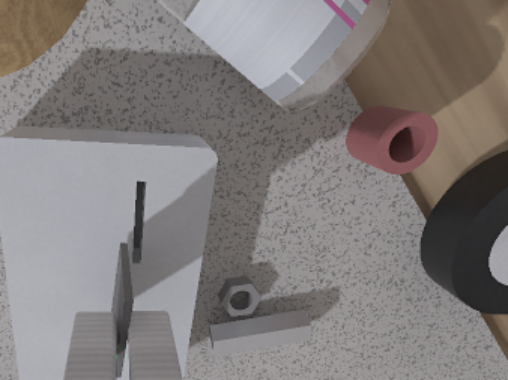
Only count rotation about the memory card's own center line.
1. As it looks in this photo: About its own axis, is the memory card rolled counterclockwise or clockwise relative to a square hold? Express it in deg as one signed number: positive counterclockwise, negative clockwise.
-7.7

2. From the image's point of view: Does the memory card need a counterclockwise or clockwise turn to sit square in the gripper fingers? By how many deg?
counterclockwise, 7.7 degrees

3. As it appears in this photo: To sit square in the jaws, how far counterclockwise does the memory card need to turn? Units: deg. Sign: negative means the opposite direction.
7.7

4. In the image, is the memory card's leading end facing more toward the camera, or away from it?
away
